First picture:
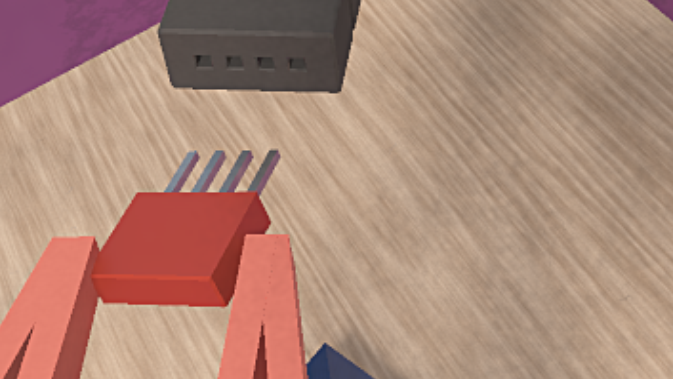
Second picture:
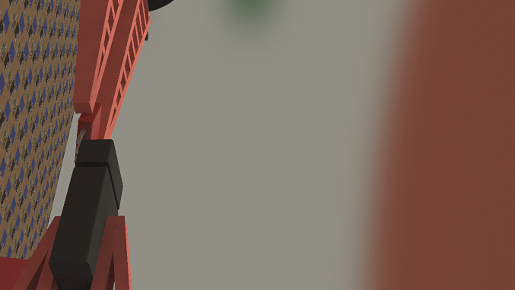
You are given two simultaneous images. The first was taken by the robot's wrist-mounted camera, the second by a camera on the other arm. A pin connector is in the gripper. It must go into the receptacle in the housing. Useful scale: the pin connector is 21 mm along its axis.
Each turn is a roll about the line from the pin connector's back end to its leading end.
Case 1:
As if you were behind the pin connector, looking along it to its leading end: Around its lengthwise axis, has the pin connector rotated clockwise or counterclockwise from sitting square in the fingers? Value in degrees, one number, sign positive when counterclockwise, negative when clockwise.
13
